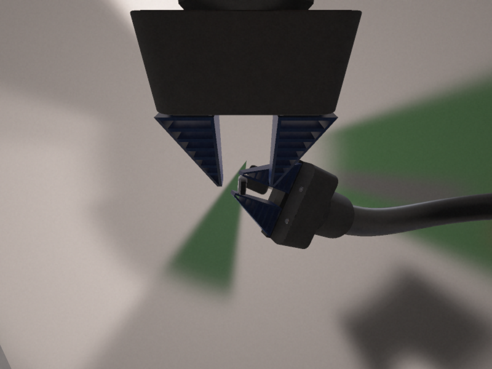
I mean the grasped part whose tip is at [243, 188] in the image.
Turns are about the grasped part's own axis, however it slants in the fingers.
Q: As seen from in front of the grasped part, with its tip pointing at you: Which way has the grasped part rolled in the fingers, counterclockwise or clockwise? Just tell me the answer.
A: Counterclockwise

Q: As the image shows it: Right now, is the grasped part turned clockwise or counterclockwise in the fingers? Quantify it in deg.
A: Counterclockwise, 18°
